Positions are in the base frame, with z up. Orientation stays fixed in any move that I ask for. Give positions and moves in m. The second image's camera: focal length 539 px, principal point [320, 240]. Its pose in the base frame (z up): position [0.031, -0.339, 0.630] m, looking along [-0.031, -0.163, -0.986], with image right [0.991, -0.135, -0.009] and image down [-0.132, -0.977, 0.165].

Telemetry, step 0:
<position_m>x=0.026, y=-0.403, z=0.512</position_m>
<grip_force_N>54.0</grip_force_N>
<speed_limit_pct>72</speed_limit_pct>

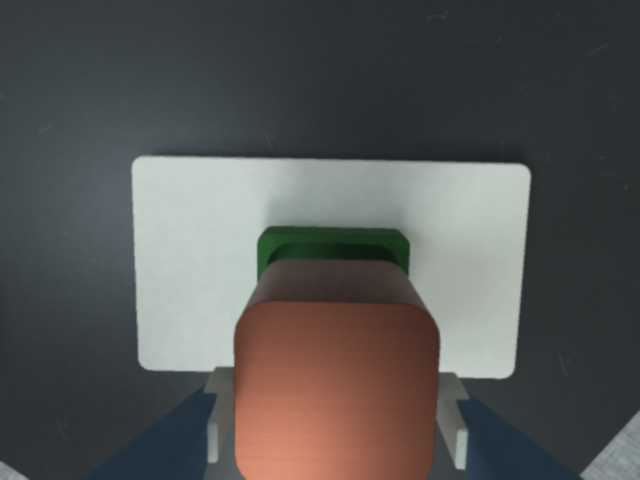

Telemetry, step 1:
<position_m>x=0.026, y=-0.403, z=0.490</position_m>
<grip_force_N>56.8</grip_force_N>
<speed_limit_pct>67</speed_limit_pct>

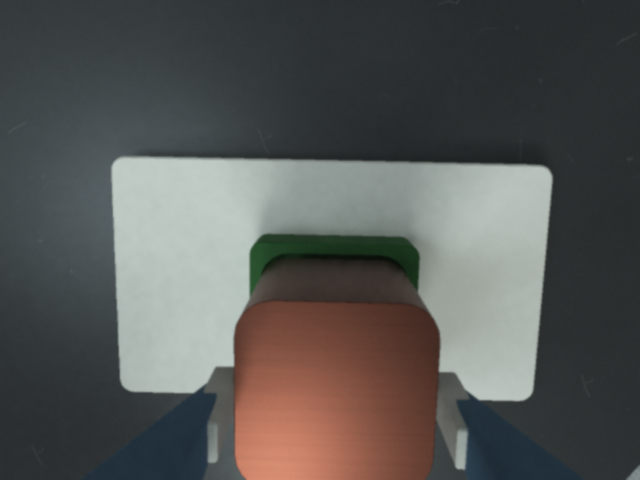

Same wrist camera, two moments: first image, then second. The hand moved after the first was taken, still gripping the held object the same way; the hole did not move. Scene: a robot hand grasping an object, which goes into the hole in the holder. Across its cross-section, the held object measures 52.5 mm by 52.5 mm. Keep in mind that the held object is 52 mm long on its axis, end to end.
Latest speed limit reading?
67%
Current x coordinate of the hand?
0.026 m
